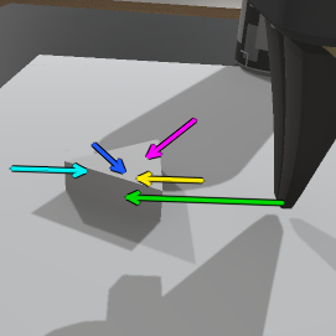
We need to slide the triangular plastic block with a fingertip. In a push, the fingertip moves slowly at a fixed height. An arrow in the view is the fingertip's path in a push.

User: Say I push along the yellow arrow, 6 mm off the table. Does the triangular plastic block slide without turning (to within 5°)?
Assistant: Yes
